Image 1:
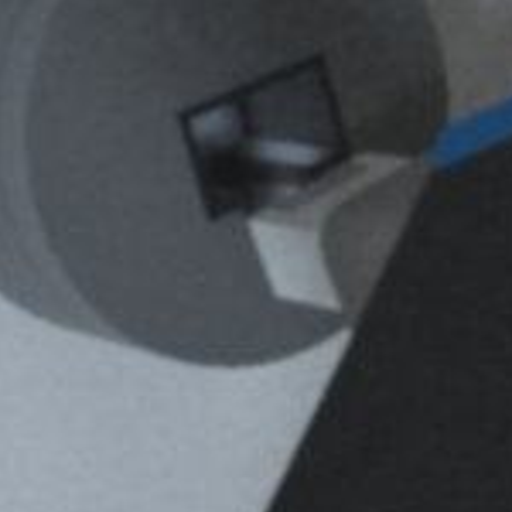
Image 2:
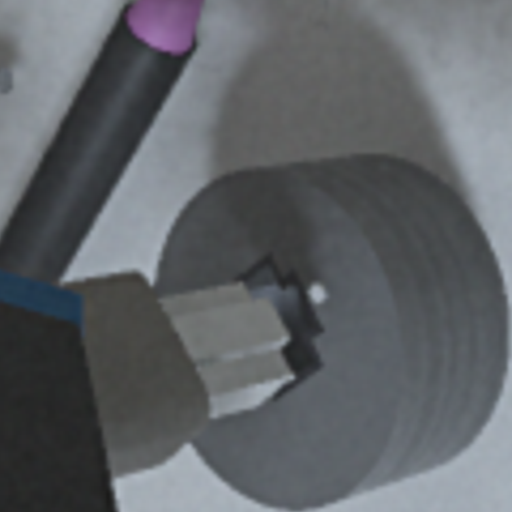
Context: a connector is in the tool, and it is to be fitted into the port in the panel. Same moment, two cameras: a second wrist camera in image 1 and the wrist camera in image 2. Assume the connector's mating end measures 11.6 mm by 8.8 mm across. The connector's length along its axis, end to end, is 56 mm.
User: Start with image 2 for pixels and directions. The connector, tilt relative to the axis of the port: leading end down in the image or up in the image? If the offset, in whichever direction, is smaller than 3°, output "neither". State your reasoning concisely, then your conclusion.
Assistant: Leading end at (252, 343)
20 mm back along its center line: (110, 376)
If it were straight, that would be at (110, 376)
The difference has a component of 0.0 px up in the image
At about 10.12 px/mm, that's 0.0 / 10.12 = 0.0 mm
Its tail end leans asin(0.0 / 20) = 0° that way
Answer: neither

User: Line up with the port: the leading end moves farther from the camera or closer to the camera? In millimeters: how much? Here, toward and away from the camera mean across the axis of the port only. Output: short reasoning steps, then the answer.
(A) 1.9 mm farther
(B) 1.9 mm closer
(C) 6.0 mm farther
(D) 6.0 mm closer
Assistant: Image 2: leading end at (252, 343), port at (272, 327)
Image 1: leading end at (319, 223), port at (266, 136)
Let g be the gap along the axis, d the offset away from image 2's camera, and s the offset downward in image 2
s ≈ 1.3 mm
In image 2 it looks 2.5 mm out along the axis: 0.71 g + 0.71 d = 2.5
In image 1 it looks 6.1 mm across the axis (down is positive): -0.98 d + 0.19 s = 6.1
Solving: g = 9.5 mm, d = -6.0 mm
Answer: C

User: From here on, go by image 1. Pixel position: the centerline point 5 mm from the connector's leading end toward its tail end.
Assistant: (354, 229)

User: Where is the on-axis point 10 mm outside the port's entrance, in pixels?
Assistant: (334, 145)

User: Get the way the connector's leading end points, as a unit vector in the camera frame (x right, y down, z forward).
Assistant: [-0.63, -0.07, 0.78]

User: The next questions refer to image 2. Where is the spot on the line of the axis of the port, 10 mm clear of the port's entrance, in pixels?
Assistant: (208, 341)

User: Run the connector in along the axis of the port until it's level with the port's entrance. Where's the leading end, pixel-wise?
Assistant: (312, 329)

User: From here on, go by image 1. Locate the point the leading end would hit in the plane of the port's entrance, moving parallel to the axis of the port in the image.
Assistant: (255, 211)
